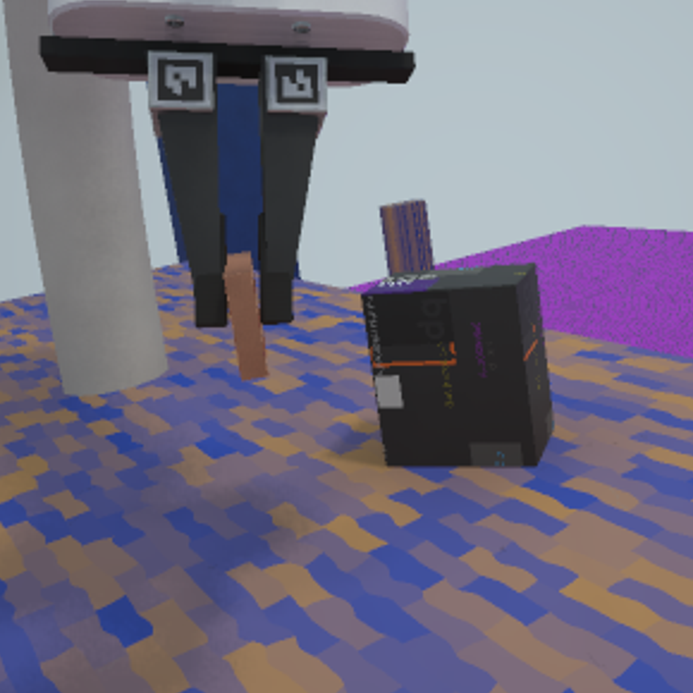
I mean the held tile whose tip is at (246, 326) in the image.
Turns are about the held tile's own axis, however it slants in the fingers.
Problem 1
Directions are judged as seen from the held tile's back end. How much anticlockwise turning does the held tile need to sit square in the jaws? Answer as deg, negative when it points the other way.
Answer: +8
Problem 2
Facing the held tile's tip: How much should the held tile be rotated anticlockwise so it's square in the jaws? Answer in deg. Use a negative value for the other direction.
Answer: -8
